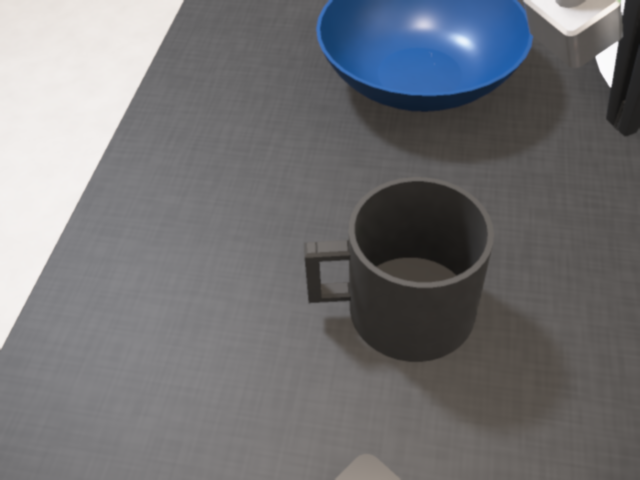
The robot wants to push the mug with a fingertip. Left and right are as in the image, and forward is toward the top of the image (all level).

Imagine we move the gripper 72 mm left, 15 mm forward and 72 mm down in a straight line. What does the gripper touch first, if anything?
Nothing
